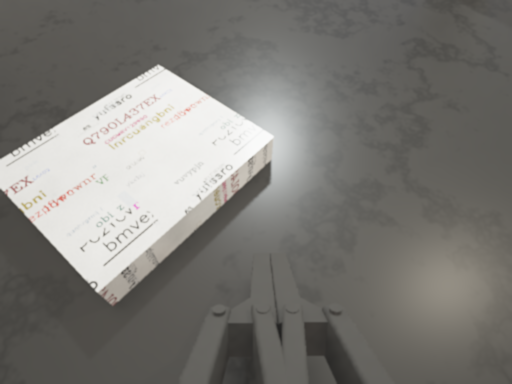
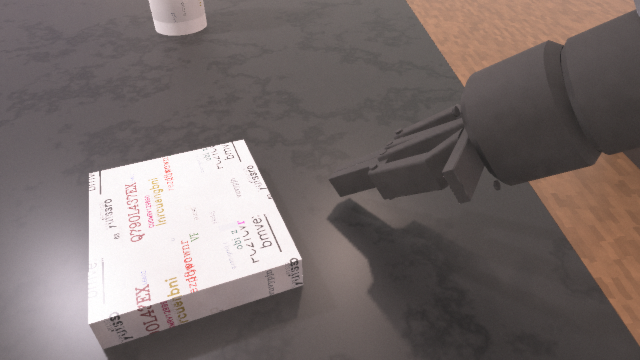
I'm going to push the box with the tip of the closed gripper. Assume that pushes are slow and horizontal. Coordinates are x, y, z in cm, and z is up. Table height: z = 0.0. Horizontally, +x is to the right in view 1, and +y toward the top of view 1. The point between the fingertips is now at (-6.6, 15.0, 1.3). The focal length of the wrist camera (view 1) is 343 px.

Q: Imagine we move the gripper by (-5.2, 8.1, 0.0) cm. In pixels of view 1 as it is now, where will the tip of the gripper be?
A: (180, 138)

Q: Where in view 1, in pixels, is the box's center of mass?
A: (140, 163)

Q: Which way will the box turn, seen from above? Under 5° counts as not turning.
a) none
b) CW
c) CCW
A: c

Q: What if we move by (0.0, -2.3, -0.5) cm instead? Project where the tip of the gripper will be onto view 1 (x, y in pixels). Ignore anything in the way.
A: (269, 320)

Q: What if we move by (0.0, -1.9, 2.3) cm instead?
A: (273, 290)
